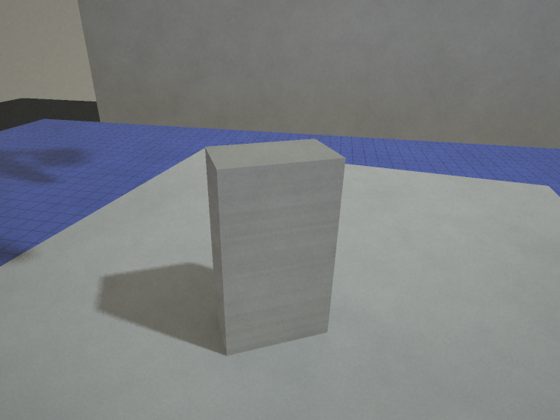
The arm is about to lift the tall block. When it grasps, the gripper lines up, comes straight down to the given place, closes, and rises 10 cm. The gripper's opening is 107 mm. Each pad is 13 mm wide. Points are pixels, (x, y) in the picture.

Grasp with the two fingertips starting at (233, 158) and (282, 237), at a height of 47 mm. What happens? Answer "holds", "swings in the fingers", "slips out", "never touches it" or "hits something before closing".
hits something before closing
